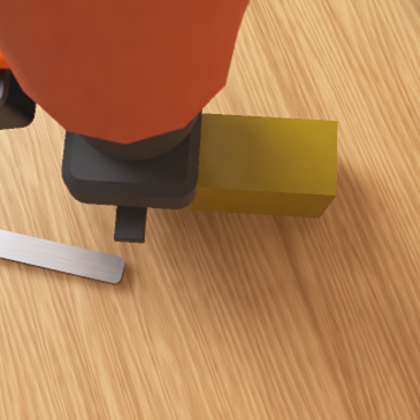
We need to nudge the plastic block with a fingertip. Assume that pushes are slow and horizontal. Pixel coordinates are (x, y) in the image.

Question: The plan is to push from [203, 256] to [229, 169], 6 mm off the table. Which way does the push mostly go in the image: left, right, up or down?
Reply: up

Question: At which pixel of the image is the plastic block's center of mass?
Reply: [260, 167]

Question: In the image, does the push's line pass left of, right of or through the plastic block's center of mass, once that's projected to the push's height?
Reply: Left of it

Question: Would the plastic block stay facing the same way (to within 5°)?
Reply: No.
